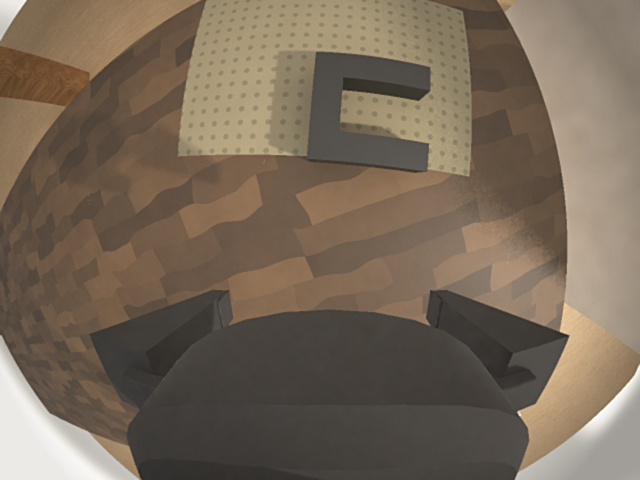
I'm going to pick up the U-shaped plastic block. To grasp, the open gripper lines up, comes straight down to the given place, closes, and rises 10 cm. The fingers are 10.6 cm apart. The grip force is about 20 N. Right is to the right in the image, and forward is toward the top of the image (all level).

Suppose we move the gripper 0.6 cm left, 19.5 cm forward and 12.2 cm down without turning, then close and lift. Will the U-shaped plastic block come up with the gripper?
No.

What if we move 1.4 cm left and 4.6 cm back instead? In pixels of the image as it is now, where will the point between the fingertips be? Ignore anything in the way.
(305, 372)

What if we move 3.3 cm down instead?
(329, 283)

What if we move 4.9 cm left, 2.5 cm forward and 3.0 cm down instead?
(250, 246)

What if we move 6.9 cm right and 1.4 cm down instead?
(443, 293)
